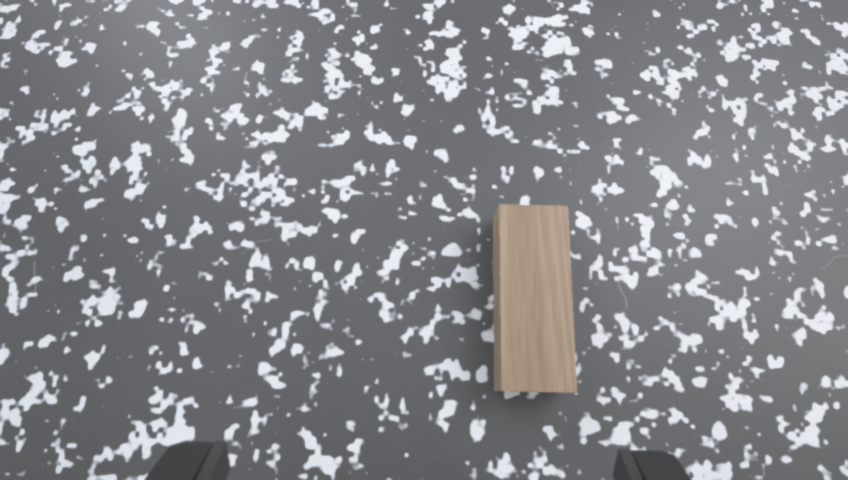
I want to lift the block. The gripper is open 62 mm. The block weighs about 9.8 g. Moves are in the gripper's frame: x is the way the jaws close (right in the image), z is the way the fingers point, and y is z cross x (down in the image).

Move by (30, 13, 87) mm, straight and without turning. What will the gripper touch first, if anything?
The table

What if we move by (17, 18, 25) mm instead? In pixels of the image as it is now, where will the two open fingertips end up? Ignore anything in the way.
(357, 428) and (641, 433)

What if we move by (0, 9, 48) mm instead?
(300, 330) and (548, 334)

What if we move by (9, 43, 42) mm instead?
(338, 451) and (572, 456)

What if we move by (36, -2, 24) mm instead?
(446, 355) and (755, 361)

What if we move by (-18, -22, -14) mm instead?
(19, 408) and (534, 418)
